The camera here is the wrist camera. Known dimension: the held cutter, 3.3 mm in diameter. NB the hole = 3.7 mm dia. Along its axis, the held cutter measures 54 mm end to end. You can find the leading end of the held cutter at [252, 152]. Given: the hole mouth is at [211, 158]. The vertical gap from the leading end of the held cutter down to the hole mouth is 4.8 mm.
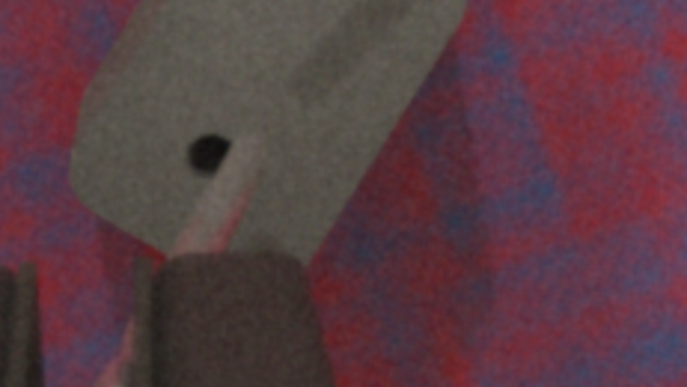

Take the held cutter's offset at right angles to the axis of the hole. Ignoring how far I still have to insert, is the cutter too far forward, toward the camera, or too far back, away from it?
It's too far forward.
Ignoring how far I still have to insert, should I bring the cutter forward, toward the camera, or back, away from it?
I should bring it back.
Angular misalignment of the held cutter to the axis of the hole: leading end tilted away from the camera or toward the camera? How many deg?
Toward, 4 degrees
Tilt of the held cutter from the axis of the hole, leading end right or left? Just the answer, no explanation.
Right
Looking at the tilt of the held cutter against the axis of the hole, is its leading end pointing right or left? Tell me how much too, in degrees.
Right, 15 degrees
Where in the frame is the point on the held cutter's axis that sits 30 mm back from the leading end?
[148, 342]
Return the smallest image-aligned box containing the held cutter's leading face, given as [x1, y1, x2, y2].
[231, 133, 272, 172]
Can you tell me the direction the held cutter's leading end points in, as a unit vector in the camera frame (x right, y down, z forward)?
[0.23, -0.18, 0.96]
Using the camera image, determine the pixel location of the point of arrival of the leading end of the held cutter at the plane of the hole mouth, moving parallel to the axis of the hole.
[250, 133]
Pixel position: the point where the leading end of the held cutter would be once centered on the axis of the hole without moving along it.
[212, 178]
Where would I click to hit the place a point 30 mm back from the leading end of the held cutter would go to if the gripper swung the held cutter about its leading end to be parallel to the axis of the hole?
[270, 308]
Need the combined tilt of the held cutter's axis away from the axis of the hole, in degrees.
16 degrees
